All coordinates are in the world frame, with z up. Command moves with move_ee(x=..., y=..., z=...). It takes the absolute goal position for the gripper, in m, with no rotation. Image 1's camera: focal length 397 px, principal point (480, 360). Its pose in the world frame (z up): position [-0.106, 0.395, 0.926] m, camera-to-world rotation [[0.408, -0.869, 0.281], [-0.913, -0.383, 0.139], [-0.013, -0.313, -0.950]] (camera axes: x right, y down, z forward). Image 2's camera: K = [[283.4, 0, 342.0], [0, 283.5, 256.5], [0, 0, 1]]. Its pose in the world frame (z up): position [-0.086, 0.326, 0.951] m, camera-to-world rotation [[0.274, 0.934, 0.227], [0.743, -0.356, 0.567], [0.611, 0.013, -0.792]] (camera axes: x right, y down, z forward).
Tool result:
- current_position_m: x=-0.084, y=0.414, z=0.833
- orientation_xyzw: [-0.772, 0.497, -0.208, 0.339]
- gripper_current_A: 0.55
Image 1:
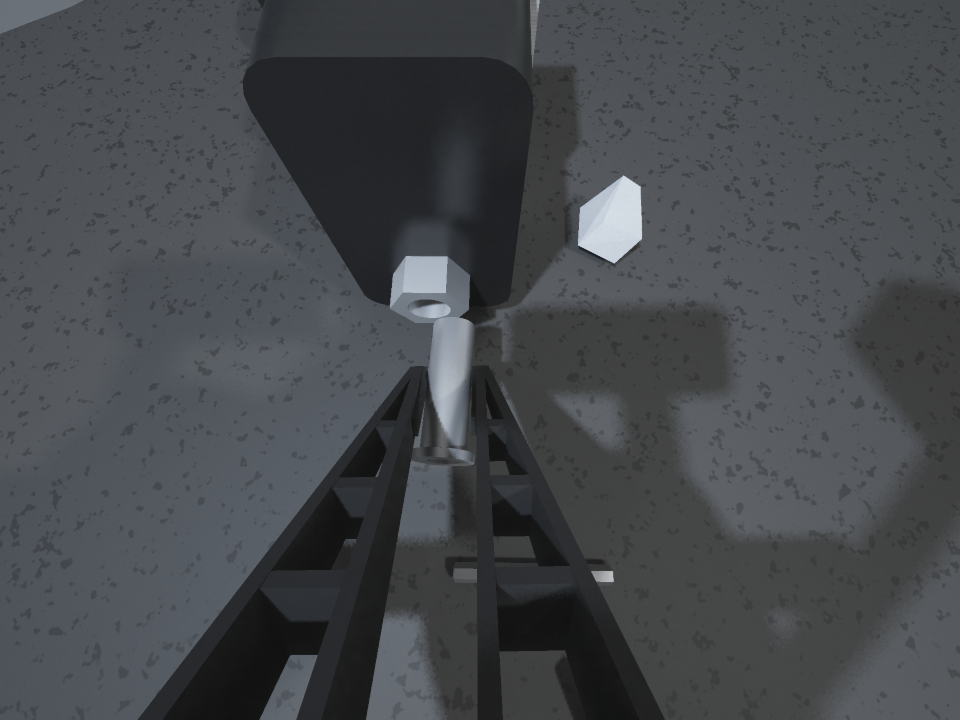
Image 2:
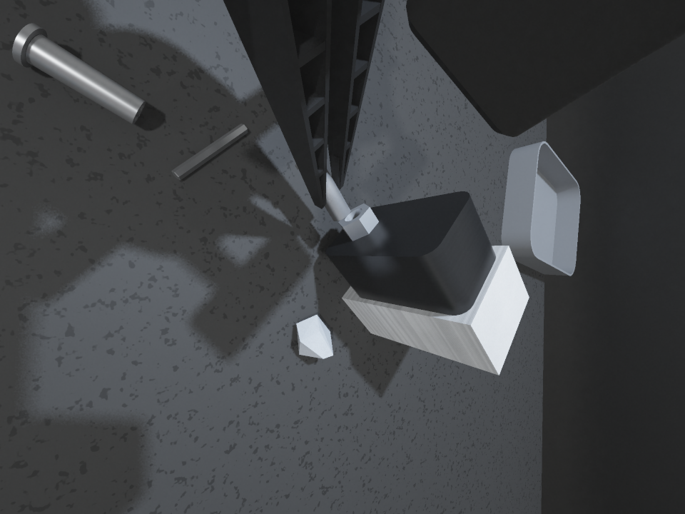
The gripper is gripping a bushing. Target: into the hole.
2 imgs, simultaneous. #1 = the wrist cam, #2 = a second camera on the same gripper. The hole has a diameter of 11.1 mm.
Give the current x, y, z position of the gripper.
x=-0.084, y=0.414, z=0.833
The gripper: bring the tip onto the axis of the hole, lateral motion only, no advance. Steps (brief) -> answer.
Now at x=-0.084, y=0.414, z=0.833
Move by x=-0.003, y=0.006, z=-0.001
x: -0.084 - 0.003 = -0.087
y: 0.414 + 0.006 = 0.420
z: 0.833 - 0.001 = 0.832
So: move_ee(x=-0.087, y=0.420, z=0.832)
